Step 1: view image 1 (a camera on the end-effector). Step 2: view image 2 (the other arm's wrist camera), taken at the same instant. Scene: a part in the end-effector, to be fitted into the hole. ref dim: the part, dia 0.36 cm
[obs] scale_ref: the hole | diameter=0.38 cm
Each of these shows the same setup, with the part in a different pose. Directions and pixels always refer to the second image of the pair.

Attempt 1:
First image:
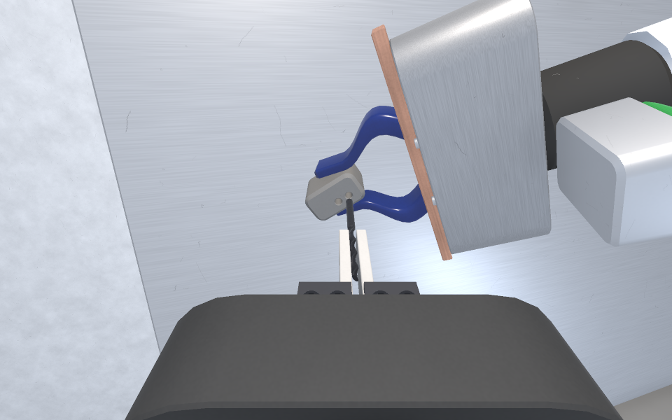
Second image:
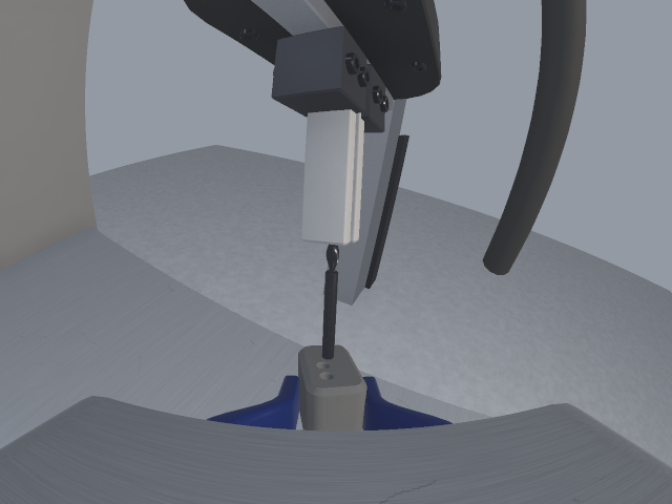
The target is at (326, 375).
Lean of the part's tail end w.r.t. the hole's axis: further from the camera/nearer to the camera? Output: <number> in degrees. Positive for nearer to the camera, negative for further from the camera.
0

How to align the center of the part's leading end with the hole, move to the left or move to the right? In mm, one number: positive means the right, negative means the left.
0

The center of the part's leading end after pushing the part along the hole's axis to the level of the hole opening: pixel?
(327, 376)

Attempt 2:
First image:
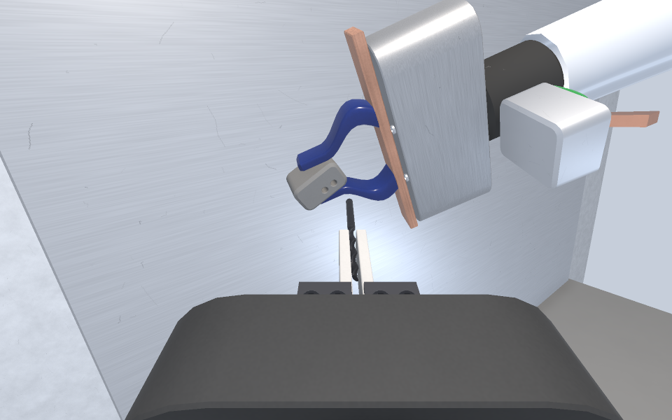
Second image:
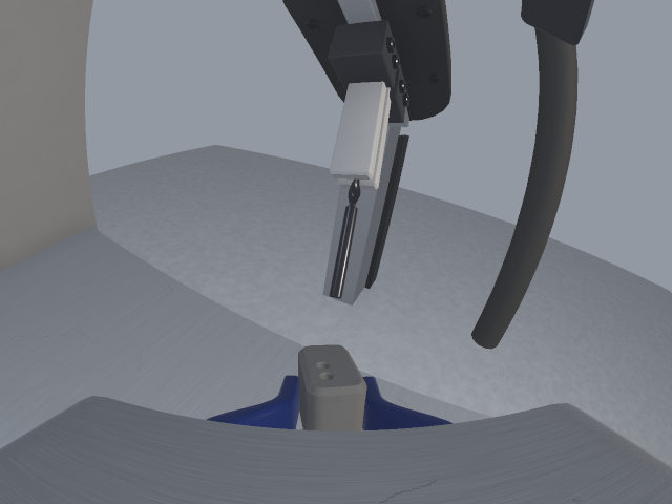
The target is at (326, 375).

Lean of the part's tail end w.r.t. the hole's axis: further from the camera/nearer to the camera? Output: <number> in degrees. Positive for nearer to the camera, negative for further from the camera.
-17

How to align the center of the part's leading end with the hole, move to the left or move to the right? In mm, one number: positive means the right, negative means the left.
-1

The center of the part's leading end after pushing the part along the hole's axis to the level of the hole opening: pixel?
(331, 377)

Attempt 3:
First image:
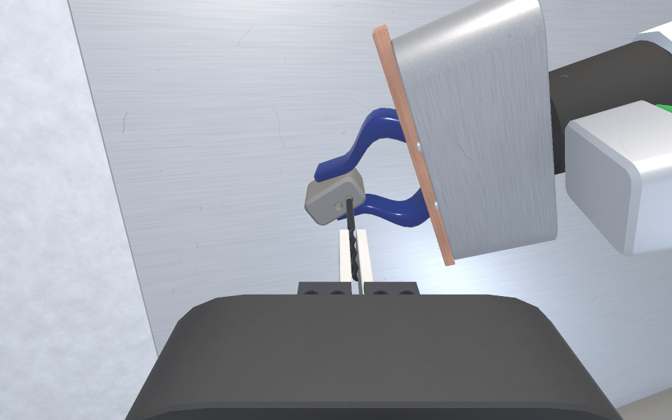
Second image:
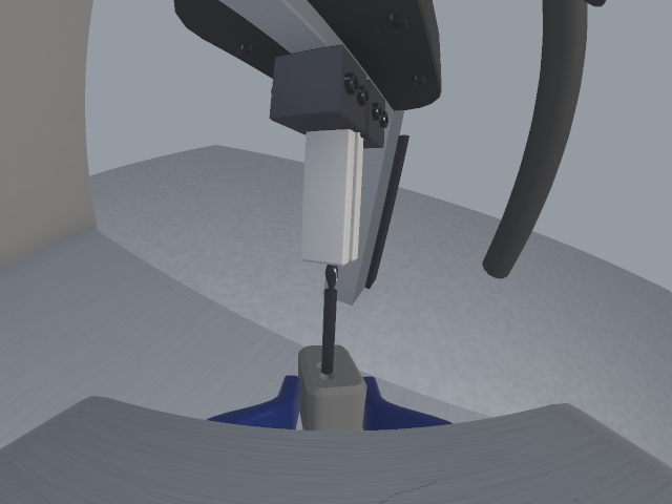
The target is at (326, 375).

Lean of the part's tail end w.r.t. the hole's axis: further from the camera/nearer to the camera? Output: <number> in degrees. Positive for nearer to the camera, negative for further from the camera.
0

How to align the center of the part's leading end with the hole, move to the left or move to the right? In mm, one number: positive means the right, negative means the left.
0

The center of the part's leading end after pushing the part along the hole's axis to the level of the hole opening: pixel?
(326, 375)

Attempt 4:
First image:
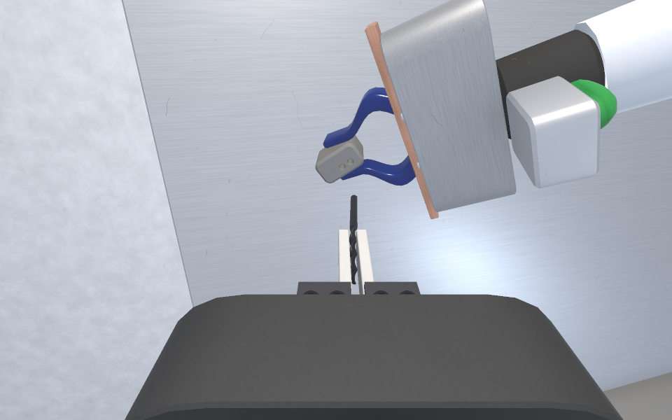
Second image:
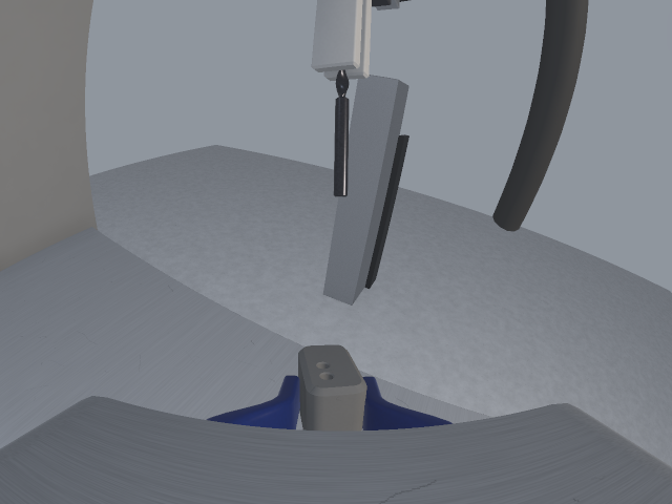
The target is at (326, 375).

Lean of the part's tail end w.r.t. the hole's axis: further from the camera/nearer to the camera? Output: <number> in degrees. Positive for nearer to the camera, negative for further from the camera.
-1

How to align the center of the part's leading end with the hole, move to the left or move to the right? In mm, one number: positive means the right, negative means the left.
-1

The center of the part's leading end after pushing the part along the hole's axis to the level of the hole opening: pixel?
(331, 382)

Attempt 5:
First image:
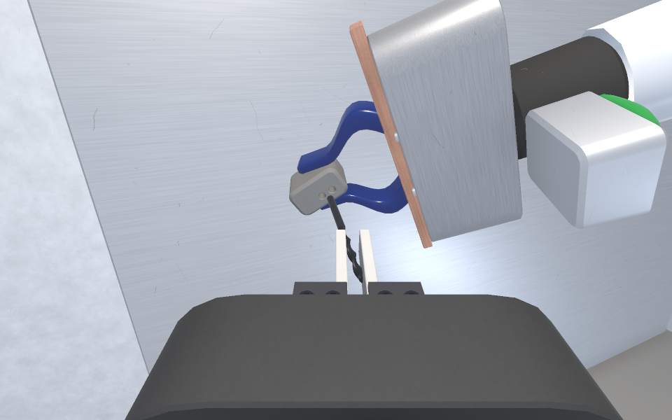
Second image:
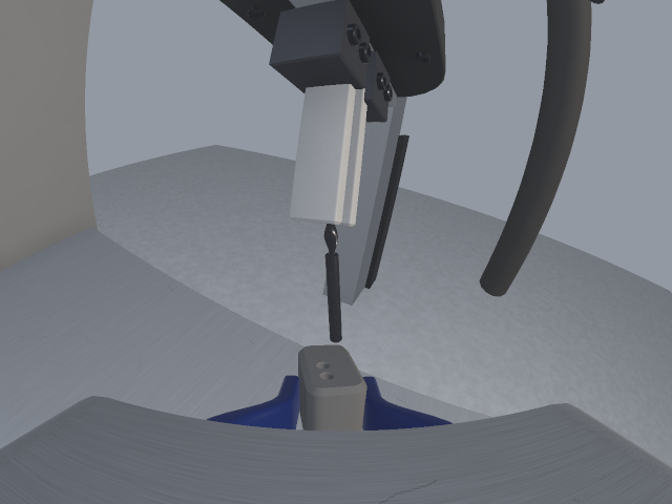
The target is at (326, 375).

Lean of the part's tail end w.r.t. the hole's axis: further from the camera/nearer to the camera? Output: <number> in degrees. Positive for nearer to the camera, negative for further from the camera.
6

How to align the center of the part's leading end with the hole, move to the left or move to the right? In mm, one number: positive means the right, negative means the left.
-2

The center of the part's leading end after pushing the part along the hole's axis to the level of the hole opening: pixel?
(334, 374)
